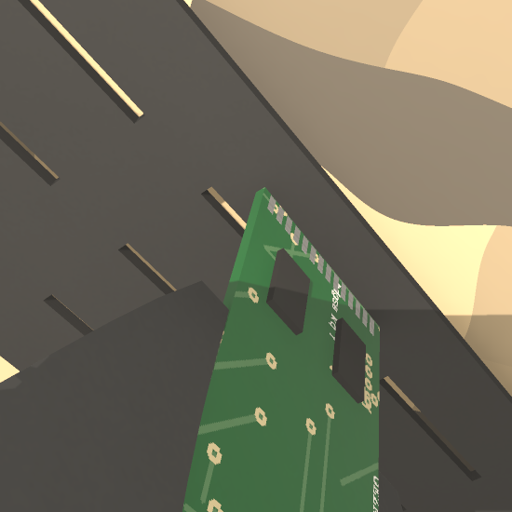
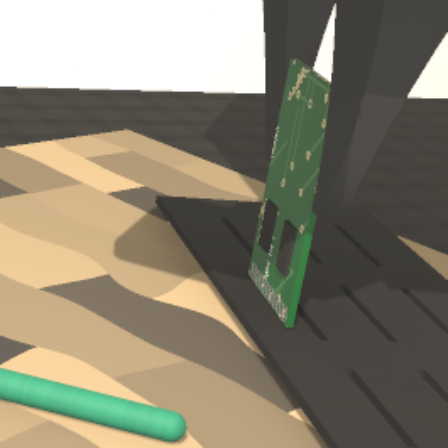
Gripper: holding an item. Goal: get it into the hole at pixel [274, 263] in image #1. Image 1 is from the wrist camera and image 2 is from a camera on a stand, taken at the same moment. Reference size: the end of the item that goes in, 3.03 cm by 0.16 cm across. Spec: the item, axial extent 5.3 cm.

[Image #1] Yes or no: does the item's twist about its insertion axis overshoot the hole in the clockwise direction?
Yes
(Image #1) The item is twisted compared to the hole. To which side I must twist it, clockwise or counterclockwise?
Counterclockwise
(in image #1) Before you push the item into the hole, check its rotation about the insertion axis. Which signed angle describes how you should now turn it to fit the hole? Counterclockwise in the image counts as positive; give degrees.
+3°
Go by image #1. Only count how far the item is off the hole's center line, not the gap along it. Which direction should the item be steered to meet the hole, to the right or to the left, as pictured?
It should be steered to the left.
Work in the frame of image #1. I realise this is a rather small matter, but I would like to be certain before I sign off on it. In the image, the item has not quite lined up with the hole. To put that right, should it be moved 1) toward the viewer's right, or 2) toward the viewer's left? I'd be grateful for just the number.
2
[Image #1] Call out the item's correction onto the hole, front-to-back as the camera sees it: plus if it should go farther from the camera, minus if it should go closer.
+2 mm
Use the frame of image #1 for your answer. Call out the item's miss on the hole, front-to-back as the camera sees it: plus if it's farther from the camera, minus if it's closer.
-2 mm
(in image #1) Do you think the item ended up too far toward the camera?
Yes
